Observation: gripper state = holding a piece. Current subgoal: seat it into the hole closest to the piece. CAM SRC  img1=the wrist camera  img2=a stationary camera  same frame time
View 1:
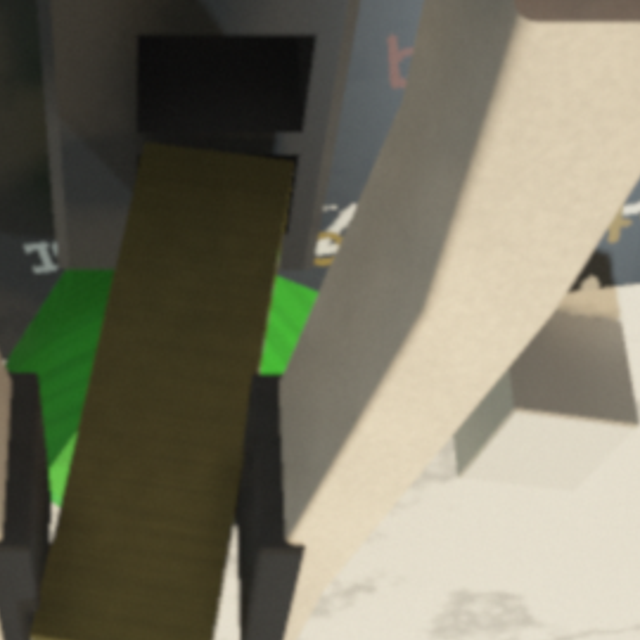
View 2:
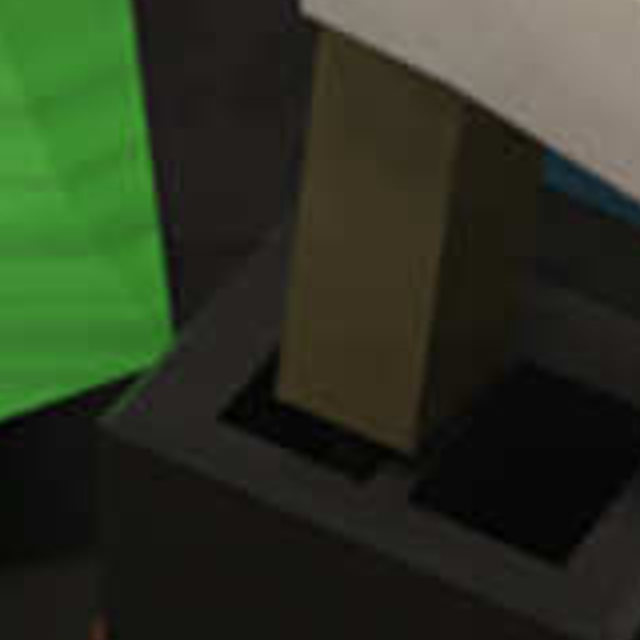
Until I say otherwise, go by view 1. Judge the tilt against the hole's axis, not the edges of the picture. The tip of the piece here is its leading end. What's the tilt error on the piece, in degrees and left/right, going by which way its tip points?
9.6° right

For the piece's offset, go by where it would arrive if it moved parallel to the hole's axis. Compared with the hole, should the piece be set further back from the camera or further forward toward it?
Further back
